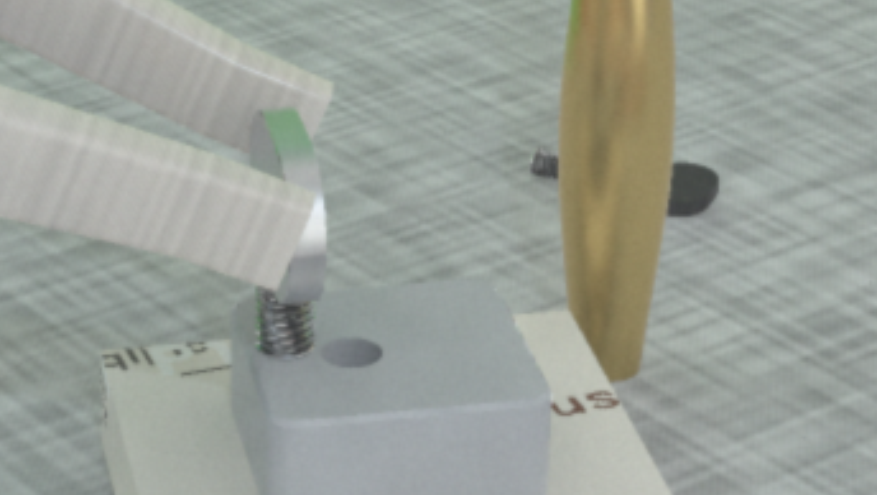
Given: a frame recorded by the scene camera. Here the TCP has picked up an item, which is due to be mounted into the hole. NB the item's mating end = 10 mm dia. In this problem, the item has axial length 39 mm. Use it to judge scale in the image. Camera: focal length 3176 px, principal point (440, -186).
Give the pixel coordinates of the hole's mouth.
(351, 352)
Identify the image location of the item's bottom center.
(285, 347)
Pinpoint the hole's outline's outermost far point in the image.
(351, 337)
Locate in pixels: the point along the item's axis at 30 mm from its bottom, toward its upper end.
(286, 182)
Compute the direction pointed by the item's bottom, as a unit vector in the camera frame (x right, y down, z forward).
[-0.02, 0.95, 0.32]
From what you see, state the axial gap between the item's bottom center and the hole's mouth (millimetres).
0.2 mm
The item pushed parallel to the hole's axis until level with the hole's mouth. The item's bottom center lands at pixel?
(285, 348)
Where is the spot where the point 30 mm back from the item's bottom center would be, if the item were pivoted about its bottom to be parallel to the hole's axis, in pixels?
(286, 182)
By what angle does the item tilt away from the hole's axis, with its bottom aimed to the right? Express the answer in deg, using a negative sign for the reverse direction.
0.0
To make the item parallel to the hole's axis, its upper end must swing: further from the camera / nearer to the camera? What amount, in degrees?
Further, 0.1°
